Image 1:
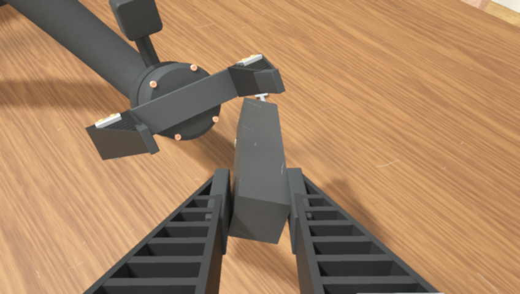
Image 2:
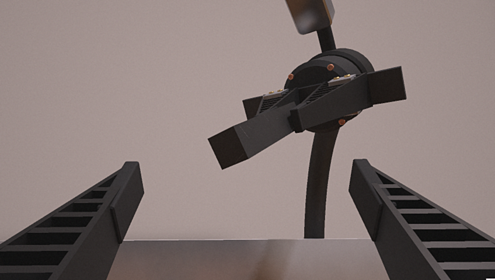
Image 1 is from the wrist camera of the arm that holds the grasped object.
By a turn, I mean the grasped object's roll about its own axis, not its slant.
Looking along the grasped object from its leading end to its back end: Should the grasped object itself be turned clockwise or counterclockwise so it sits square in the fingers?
clockwise

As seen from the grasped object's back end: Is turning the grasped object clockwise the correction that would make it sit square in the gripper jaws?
no
